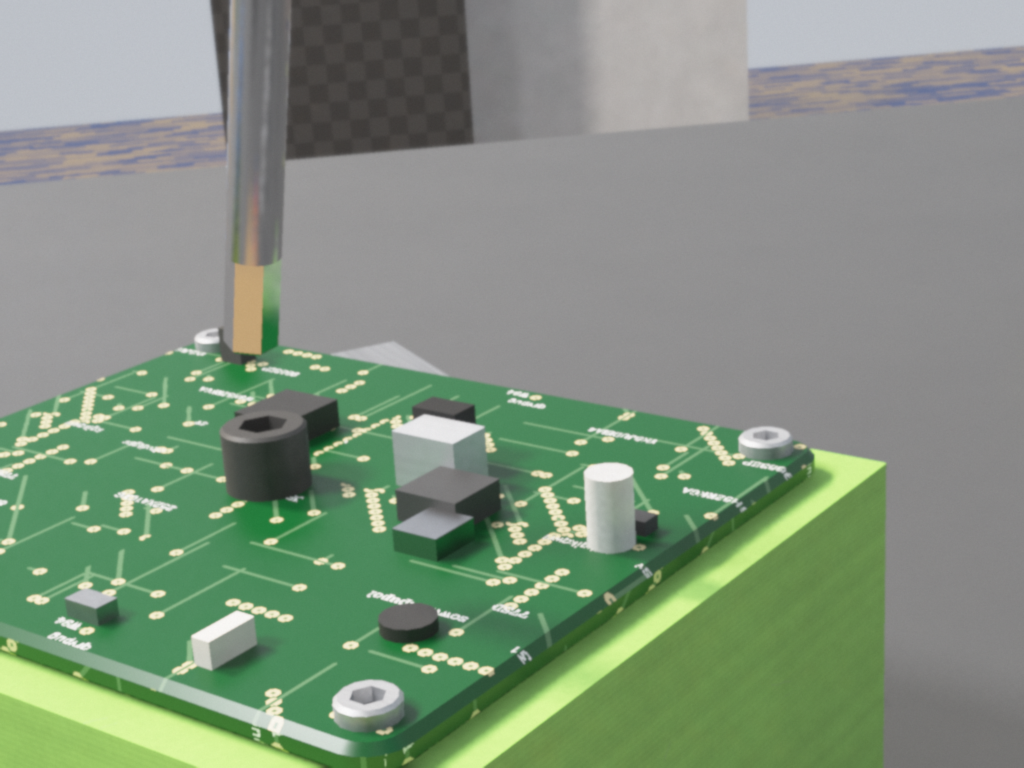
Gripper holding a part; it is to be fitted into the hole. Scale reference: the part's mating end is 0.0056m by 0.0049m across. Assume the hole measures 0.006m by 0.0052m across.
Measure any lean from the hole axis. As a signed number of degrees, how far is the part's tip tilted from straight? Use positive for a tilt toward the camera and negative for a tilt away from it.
-9°
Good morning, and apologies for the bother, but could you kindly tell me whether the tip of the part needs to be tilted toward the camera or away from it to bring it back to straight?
Toward
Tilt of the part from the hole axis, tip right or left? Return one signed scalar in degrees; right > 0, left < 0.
-7
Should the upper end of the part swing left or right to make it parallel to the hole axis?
Left
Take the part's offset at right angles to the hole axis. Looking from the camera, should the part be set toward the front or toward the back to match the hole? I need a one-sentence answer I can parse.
It should be set toward the back.
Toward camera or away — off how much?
24.4 mm toward the camera.
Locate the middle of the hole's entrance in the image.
(262, 424)
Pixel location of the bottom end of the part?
(250, 345)
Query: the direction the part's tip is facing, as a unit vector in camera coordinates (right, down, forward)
[-0.09, 0.89, 0.45]
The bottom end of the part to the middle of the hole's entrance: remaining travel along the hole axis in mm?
17.2 mm
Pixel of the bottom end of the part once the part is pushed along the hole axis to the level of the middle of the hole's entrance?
(268, 501)
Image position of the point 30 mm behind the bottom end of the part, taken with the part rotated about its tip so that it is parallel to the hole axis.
(218, 49)
